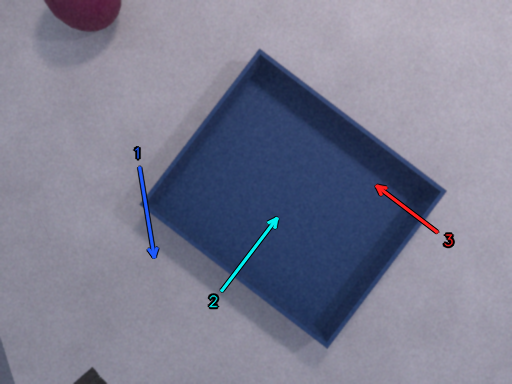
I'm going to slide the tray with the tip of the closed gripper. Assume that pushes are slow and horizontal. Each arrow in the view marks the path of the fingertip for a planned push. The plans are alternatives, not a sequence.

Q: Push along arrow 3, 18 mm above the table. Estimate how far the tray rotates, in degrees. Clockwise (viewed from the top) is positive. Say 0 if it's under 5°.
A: -11

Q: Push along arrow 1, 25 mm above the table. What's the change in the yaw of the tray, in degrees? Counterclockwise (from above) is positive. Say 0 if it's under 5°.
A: 18
